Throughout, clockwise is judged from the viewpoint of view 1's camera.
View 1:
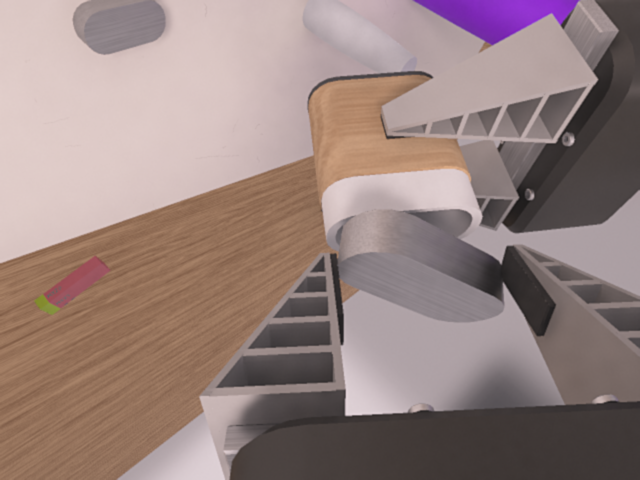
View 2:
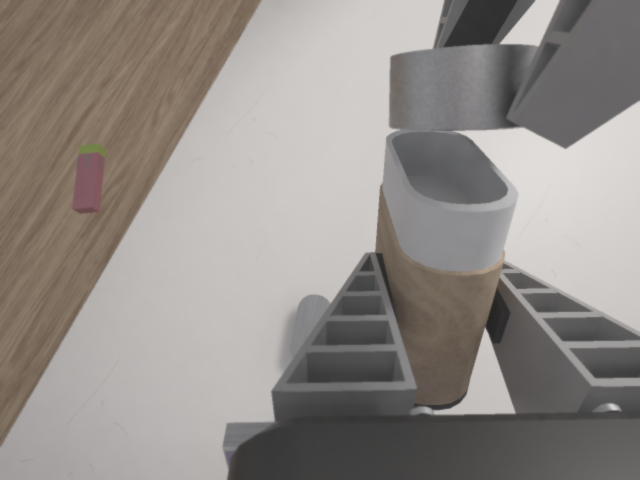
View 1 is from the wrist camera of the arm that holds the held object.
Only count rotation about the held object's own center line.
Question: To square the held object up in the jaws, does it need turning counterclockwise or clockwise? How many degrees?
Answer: counterclockwise, 31°

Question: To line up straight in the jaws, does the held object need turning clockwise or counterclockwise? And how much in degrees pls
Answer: counterclockwise, 31°

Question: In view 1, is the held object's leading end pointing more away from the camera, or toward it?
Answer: away
